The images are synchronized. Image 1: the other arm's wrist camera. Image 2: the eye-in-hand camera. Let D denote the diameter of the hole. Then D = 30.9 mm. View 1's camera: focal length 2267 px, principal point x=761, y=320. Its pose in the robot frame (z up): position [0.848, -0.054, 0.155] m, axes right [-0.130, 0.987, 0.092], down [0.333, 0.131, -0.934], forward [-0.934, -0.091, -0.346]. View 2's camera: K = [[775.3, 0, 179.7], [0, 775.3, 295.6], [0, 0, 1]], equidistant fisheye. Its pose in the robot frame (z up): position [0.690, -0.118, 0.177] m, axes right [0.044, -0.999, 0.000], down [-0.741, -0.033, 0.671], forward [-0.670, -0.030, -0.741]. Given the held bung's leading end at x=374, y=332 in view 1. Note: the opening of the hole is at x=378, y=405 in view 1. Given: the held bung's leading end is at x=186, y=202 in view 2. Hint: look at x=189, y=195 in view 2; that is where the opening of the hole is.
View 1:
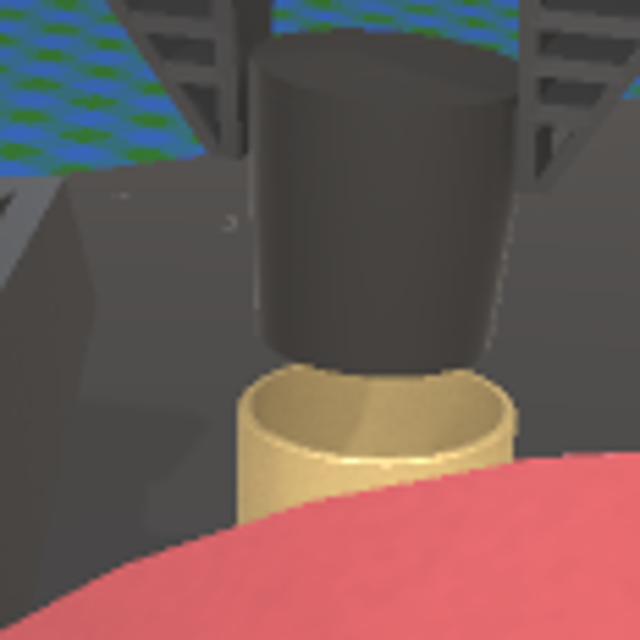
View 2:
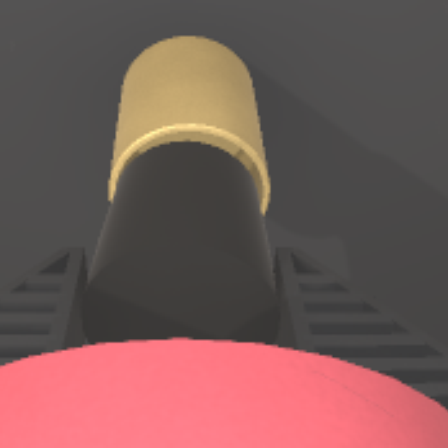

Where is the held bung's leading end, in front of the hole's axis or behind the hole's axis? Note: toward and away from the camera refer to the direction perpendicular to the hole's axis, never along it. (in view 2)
in front
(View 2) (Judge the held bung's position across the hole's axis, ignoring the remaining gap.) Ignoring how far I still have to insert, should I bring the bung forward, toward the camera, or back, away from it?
I should bring it back.
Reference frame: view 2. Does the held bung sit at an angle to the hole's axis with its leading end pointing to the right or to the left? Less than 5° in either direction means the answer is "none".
none
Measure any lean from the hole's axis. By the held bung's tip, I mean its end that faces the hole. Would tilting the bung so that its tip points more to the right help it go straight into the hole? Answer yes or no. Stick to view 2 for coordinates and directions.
no
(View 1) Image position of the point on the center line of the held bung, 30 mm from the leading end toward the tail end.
x=393, y=87
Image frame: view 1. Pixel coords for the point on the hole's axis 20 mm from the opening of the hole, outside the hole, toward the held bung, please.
x=384, y=251
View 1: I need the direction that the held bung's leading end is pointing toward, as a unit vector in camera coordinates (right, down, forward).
[-0.13, 0.93, 0.35]
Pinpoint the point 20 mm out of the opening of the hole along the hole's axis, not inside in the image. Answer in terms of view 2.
x=190, y=256
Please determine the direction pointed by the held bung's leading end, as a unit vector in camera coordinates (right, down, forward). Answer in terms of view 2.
[0.04, -0.67, 0.74]
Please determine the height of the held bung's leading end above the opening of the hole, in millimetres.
12.1 mm
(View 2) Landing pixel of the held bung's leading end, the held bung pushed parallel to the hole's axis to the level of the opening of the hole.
x=186, y=168
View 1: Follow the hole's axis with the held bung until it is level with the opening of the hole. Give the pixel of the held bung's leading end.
x=370, y=426
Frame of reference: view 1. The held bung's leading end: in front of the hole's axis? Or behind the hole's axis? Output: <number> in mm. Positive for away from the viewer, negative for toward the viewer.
-6.7
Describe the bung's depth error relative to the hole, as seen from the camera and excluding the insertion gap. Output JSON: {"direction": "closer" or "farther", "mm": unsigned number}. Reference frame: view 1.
{"direction": "closer", "mm": 6.7}
